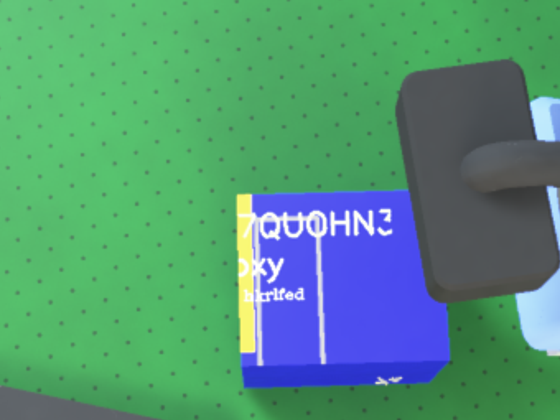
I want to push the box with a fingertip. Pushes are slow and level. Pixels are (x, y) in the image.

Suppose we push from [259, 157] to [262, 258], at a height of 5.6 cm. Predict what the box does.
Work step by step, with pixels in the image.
In the image, it goes mostly down.
The center of mass is at [337, 293]. Projected to the push's height, it's at [340, 280].
The push's line passes left of the center of mass.
Pushing down, left of the center of mass, turns it counterclockwise.
Answer: It slides, and turns counterclockwise by about 20° (seen from above).
